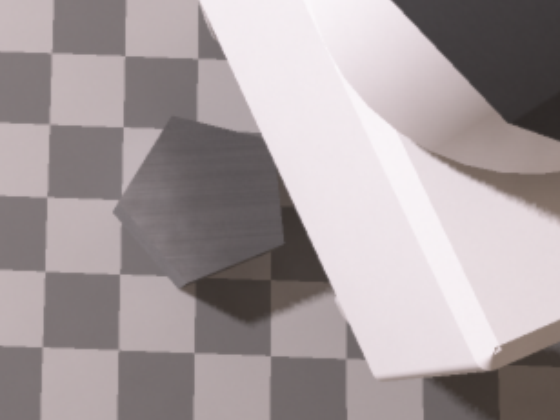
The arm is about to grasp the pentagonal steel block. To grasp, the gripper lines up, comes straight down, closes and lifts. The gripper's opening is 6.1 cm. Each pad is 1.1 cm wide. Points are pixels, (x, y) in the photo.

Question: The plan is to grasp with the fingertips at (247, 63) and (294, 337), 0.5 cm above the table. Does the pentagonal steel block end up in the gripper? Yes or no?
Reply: Yes
